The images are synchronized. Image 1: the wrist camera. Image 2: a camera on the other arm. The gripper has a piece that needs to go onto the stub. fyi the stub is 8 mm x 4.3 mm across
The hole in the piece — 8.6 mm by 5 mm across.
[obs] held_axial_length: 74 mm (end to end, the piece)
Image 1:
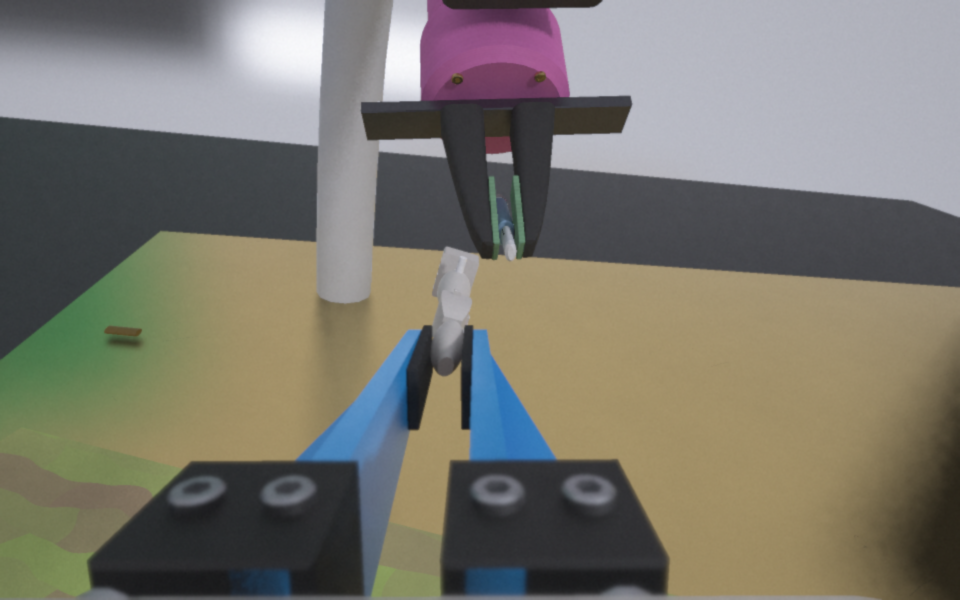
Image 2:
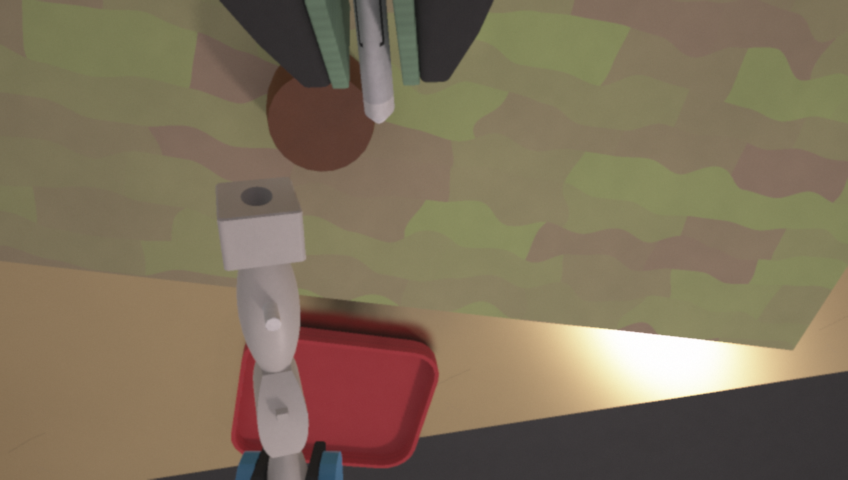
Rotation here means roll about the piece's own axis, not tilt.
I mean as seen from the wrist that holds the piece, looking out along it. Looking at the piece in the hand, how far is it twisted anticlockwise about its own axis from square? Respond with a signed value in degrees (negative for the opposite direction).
-17

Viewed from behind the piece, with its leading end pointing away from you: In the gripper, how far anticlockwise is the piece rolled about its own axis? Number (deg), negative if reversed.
-17

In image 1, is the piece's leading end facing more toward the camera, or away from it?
Away

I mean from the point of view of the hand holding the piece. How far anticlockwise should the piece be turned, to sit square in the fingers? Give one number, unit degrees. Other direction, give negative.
17

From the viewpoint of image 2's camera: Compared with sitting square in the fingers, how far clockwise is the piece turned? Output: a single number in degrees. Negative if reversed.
-17
